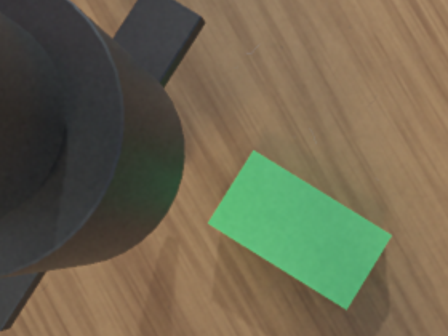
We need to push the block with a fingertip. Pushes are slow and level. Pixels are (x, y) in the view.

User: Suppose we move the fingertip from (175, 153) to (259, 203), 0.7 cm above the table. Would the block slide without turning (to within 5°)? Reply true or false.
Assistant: true
